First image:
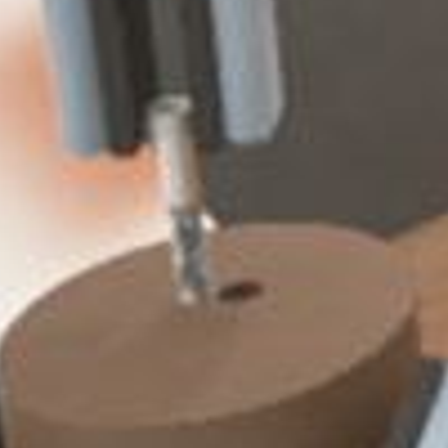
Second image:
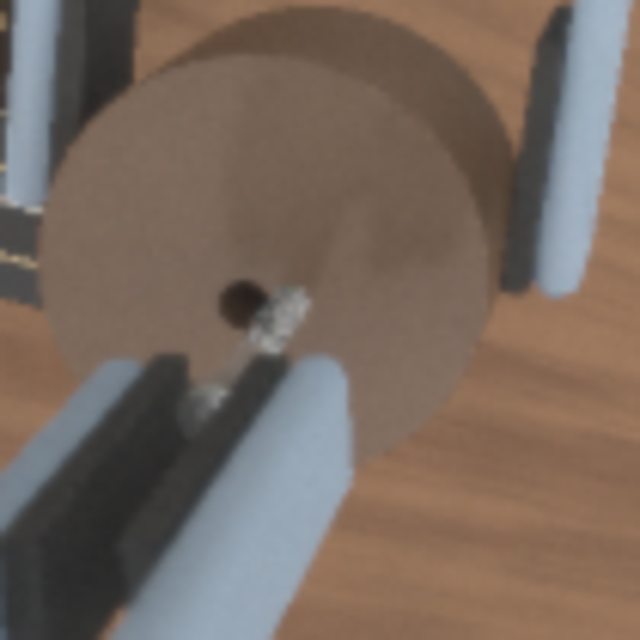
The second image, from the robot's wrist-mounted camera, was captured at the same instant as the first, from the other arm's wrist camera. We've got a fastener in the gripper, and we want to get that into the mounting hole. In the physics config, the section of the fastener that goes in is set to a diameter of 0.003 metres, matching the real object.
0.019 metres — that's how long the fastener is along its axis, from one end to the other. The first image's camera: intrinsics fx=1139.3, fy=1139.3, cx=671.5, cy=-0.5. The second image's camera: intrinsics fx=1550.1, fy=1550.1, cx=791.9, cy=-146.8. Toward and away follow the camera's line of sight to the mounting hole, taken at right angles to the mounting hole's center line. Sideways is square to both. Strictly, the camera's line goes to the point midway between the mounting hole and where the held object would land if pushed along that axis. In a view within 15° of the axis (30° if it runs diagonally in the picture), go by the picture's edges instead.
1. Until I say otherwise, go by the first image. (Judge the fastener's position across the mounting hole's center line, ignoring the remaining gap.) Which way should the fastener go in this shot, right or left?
It should go right.
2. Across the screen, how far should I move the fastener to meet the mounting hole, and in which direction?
3.7 mm to the right
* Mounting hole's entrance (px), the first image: (240, 291)
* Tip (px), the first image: (198, 295)
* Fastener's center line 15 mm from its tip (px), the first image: (175, 146)
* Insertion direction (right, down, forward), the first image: [0.01, 0.97, 0.25]
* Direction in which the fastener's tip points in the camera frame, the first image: [0.03, 0.97, 0.25]
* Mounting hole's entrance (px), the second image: (244, 305)
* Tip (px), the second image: (289, 302)
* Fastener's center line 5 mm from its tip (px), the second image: (270, 330)
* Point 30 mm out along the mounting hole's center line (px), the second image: (74, 515)
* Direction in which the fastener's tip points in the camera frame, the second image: [-0.03, -0.14, 0.99]
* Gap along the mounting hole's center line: 0.2 mm
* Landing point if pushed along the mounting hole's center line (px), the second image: (290, 301)
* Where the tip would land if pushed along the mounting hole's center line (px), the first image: (198, 297)
